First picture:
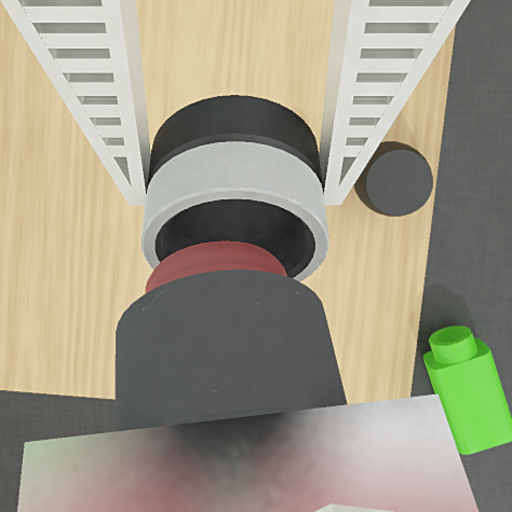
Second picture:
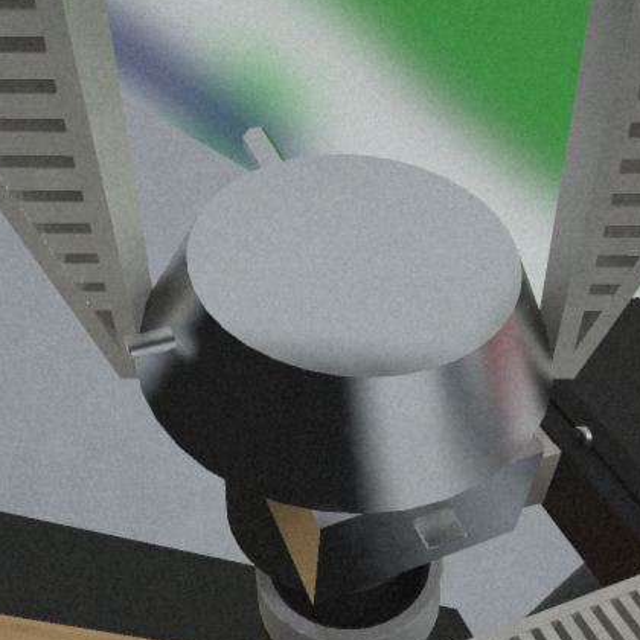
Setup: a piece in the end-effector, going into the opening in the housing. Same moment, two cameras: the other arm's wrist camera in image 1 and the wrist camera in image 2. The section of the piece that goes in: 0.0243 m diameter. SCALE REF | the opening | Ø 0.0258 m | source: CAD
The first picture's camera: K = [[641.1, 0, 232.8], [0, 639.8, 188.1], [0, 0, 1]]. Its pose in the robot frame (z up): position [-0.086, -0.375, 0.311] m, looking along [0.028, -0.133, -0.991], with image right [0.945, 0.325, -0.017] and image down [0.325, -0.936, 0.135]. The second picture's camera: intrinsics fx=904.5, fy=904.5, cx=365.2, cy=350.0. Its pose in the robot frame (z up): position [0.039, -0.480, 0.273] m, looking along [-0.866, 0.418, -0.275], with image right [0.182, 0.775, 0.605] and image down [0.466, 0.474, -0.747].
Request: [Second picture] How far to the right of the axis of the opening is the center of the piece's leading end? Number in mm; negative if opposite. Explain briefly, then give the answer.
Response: Tip at (327, 530), opening at (349, 557)
Gap along the axis ≈ 4.9 mm
Pushed straight in, it lands at (328, 548)
Its miss has a component of 21.2 px to the left
Scale that way ≈ 5.78 px/mm
Offset = 21.2 / 5.78 = 3.7 mm
Answer: -3.7
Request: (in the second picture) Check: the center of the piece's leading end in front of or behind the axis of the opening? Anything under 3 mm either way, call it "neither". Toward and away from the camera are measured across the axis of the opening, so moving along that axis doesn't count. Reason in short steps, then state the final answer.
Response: The second picture: tip at (327, 530), opening at (349, 557)
The first picture: tip at (216, 282), opening at (235, 250)
Let g be the gap along the axis, d the offset away from the second picture's camera, and s the offset to the right in the second picture
s ≈ -3.7 mm
In the second picture it looks 4.4 mm out along the axis: 0.58 g + 0.81 d + 0.02 s = 4.4
In the first picture it looks 5.5 mm out along the axis: 0.81 g - 0.23 d - 0.53 s = 5.5
Solving: g = 4.9 mm, d = 2.0 mm
Answer: neither
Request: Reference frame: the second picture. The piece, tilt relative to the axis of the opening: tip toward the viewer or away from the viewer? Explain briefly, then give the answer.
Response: If it were straight, the piece would be seen about 37° from end-on
It's seen about 32° from end-on
Its tail end leans 37 - 32 = 5° toward the viewer, so its tip points away from the viewer
Answer: away
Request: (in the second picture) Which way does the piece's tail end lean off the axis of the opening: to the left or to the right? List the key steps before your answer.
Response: Tip at (327, 530)
50 mm back along its center line: (348, 324)
If it were straight, that would be at (323, 299)
The difference has a component of 25.6 px to the right
At about 7.6 px/mm, that's 25.6 / 7.6 = 3.4 mm
Its tail end leans asin(3.4 / 50) = 4° that way, so its tip points to the left
Answer: right
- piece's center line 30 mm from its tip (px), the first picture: (236, 460)
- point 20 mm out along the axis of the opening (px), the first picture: (235, 356)
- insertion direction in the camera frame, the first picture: [0.00, -0.76, 0.65]
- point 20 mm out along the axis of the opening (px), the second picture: (349, 481)
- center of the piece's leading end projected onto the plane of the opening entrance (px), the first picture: (216, 258)
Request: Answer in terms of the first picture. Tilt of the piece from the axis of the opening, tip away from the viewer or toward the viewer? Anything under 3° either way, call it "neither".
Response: neither
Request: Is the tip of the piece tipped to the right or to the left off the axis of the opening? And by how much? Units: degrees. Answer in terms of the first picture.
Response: left, 6°
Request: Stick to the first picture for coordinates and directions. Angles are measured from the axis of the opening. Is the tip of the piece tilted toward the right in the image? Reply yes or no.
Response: no
